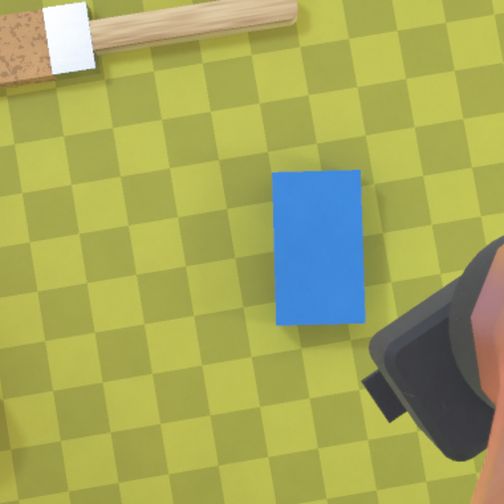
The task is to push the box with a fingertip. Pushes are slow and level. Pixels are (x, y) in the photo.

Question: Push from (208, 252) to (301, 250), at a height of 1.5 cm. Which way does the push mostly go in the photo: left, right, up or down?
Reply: right

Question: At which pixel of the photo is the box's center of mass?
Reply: (318, 248)

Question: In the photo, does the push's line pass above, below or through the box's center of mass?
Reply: Through it

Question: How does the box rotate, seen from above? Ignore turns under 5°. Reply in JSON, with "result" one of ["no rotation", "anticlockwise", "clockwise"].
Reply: {"result": "no rotation"}
